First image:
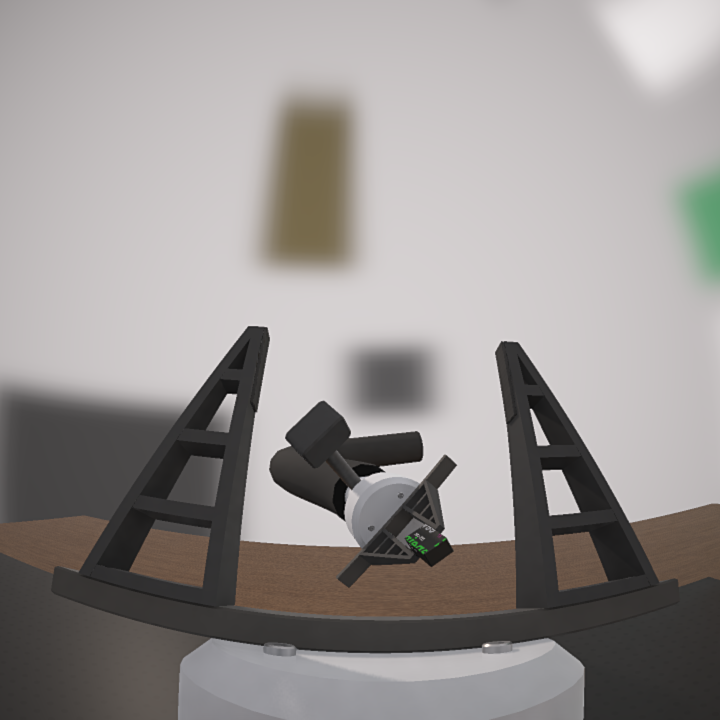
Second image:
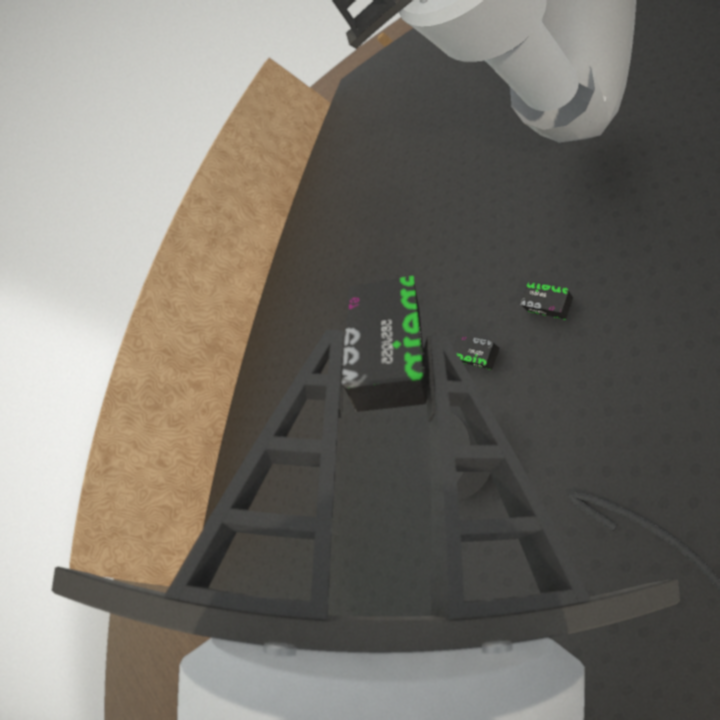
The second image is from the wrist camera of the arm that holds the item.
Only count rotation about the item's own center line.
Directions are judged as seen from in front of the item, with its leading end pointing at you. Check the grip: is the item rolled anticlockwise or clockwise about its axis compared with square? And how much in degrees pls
17° clockwise

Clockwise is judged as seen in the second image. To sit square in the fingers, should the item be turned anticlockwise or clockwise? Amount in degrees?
17° clockwise

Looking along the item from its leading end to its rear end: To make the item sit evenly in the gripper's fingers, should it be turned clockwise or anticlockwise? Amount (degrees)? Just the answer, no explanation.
17° anticlockwise

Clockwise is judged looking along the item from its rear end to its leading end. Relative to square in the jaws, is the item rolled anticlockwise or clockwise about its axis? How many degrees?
17° anticlockwise
